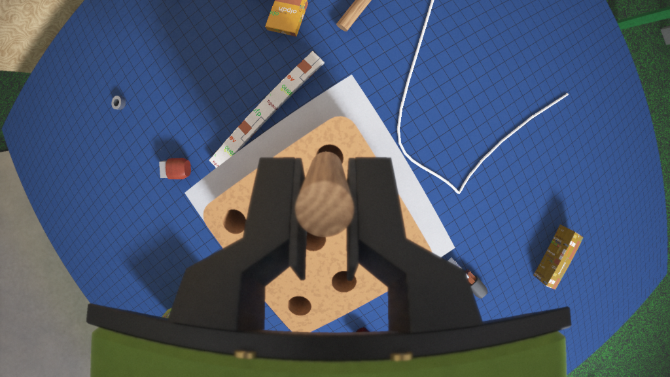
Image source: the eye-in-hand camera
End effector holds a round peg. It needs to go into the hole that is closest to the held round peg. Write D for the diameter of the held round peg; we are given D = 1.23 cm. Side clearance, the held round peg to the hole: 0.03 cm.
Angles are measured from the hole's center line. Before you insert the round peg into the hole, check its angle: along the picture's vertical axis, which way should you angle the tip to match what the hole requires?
Down
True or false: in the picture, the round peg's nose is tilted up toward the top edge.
True
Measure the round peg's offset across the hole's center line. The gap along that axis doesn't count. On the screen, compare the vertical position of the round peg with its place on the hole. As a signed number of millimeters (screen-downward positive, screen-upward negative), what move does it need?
-1.4 mm
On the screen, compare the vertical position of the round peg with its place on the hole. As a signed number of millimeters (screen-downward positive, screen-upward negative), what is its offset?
+1.4 mm
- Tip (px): (326, 167)
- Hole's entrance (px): (329, 158)
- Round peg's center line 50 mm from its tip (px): (324, 203)
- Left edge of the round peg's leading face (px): (310, 167)
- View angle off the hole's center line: 6°
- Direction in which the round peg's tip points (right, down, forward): [-0.02, -0.23, 0.97]
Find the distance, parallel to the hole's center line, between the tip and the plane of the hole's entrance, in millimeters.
Unclear from nearly end-on: roughly 15 to 30 mm. A side view would help.
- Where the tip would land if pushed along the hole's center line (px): (327, 161)
